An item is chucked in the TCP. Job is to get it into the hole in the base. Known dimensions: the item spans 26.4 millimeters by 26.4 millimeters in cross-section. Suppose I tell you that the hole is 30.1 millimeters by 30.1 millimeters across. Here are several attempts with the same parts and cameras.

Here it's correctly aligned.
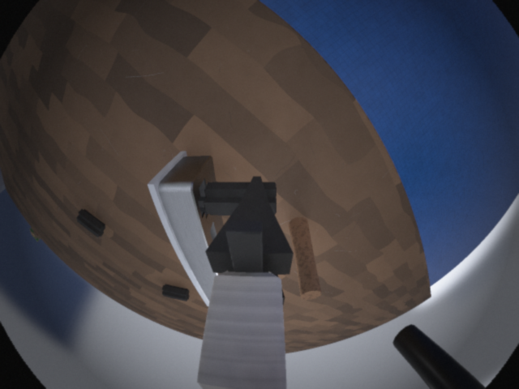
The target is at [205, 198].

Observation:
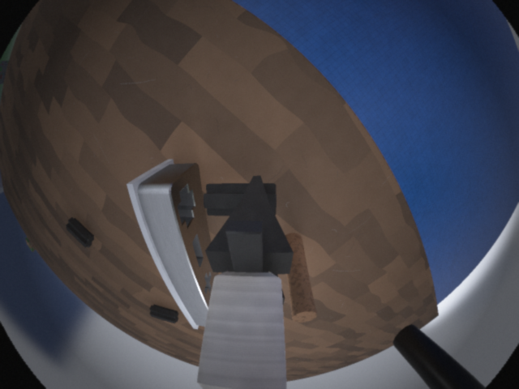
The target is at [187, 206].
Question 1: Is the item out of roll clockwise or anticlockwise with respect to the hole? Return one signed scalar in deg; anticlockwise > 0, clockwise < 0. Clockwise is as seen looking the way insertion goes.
-19.2
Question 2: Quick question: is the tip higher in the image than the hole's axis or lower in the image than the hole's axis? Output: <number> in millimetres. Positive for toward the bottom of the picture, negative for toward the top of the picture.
-6
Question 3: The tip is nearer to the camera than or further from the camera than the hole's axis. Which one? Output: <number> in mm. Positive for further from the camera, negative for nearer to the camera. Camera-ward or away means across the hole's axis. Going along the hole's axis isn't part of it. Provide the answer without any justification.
14
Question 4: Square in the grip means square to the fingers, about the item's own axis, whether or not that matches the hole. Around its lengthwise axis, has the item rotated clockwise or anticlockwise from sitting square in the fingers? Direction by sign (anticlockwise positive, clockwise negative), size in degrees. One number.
-28.0
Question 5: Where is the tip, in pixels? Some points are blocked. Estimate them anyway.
[208, 199]

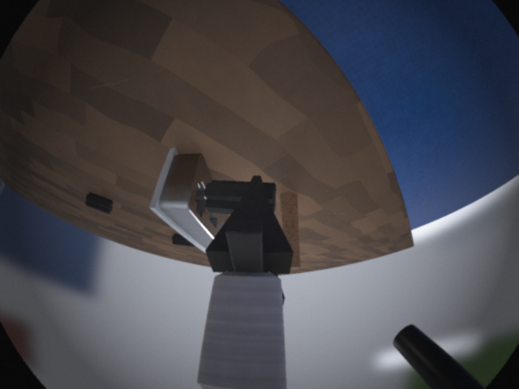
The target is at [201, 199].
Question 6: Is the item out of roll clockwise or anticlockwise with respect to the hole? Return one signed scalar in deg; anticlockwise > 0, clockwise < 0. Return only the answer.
2.1
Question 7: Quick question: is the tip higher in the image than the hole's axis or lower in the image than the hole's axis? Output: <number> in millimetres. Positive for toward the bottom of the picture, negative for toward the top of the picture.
-3
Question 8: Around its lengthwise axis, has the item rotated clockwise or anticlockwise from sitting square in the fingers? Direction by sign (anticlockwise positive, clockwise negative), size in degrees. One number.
28.7
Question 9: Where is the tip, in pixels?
[209, 196]

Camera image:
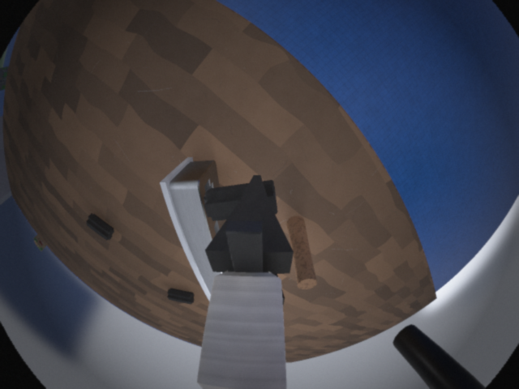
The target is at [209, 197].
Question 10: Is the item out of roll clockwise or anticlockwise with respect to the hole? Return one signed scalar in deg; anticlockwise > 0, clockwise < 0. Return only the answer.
-9.7
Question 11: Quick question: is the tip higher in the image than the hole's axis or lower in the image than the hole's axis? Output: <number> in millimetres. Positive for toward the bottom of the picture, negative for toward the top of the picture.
7
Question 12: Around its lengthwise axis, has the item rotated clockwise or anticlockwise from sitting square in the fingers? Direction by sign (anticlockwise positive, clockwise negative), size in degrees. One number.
-13.6
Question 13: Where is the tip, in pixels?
[209, 204]

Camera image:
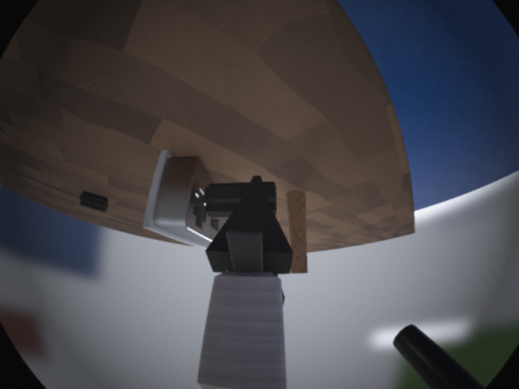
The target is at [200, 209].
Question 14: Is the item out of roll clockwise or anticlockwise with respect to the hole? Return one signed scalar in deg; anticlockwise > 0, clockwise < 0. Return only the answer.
-6.8
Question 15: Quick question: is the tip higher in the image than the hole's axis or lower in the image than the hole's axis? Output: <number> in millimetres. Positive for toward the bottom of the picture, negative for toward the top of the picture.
-8
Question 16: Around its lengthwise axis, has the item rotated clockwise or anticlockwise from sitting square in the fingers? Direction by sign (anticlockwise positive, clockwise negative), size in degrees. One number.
27.4
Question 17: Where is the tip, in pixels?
[208, 200]

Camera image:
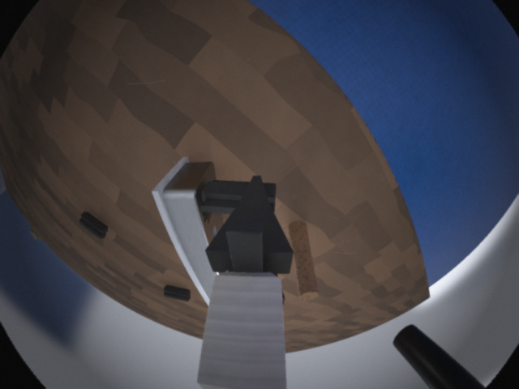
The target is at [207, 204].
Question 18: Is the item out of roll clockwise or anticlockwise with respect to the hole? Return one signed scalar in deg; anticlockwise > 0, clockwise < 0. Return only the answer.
23.5
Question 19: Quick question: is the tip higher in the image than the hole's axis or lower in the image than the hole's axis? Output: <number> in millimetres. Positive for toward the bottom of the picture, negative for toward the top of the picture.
-8
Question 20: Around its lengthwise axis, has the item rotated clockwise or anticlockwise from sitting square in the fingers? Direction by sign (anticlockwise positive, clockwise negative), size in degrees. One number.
23.5
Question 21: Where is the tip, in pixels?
[208, 195]

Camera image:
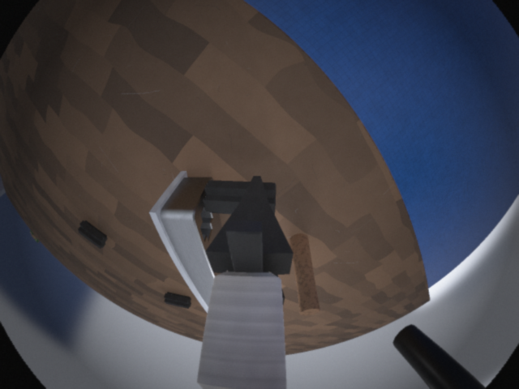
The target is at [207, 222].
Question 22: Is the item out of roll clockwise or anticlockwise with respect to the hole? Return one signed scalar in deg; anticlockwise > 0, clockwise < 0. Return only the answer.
0.0
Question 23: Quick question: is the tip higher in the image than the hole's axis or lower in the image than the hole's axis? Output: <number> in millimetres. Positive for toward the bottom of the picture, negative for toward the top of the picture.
-23
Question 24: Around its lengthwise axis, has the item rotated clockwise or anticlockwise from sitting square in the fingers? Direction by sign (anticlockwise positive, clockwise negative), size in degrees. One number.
0.0
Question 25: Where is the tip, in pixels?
[208, 196]
